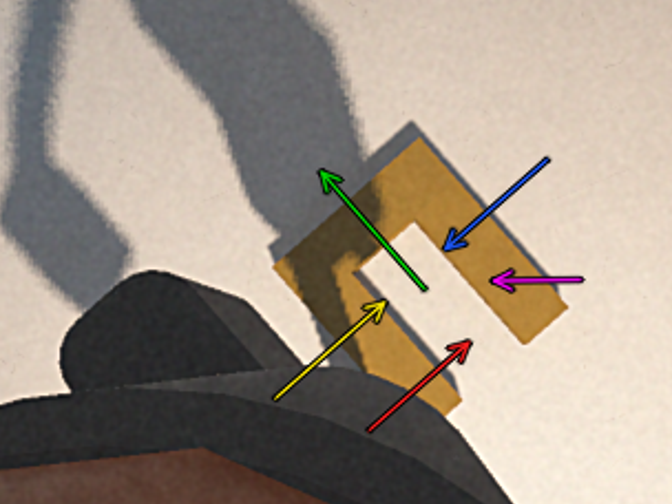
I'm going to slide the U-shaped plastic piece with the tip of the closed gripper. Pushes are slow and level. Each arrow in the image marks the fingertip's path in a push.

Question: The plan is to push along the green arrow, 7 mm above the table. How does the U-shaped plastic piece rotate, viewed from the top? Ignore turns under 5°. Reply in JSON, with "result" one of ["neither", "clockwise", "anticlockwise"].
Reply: {"result": "neither"}
